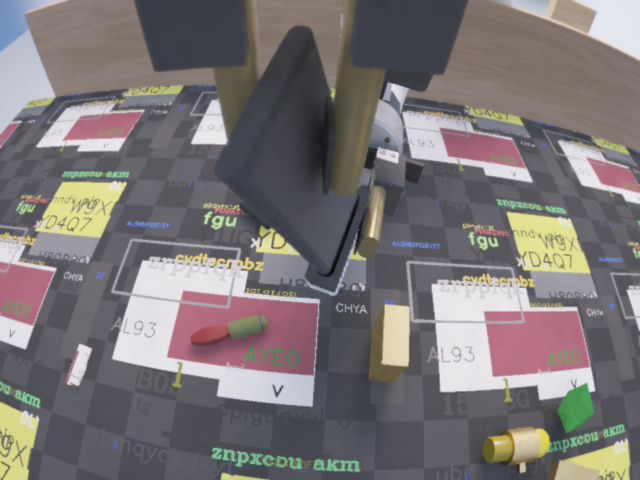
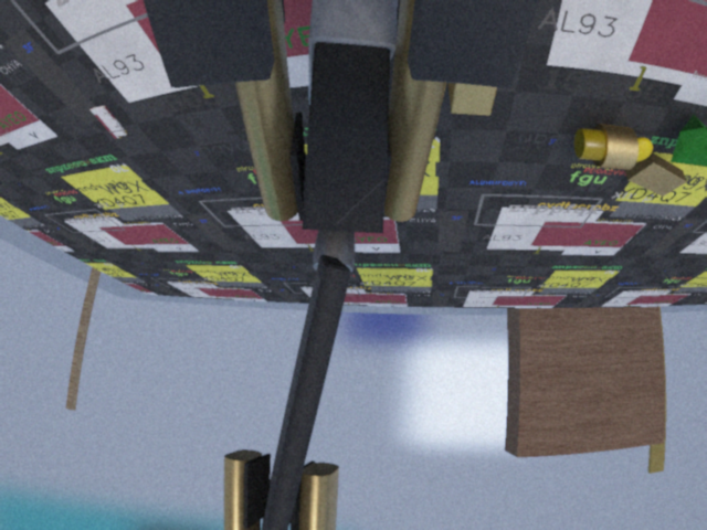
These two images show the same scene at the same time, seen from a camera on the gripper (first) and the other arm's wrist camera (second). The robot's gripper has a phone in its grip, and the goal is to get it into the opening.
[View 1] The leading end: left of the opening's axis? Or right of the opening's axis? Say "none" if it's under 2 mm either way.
none
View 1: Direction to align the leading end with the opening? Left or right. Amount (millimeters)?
Right, 1 mm
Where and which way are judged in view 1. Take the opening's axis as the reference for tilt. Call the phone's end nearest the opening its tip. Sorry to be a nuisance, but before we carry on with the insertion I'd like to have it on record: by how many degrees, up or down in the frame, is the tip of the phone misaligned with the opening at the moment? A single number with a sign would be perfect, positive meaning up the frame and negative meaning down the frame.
-5°
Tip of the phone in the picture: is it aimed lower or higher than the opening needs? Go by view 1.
lower
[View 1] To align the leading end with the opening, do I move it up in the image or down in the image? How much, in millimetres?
Up, 1 mm
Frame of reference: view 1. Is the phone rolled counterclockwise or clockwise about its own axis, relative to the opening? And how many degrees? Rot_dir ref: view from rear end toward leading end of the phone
0°
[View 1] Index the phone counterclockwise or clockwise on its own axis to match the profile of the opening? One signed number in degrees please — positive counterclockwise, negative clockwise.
0
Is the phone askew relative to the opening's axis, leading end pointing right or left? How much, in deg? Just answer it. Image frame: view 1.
Right, 9°
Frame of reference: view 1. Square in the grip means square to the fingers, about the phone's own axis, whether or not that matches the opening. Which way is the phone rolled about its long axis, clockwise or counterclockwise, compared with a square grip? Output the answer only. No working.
Clockwise
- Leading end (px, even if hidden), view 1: (338, 231)
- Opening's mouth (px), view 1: (338, 232)
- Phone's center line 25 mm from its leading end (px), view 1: (330, 216)
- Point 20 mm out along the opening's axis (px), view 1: (339, 224)
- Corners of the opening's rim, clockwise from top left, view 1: (345, 188), (362, 194), (331, 279), (313, 272)
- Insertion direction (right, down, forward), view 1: [0.05, 0.20, 0.98]
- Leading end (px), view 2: (333, 260)
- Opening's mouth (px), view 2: (335, 230)
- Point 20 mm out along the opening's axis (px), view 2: (332, 293)
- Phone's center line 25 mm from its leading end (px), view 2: (316, 334)
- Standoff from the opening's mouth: 10 mm
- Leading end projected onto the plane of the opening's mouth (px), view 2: (334, 230)
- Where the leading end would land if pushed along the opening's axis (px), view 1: (337, 235)
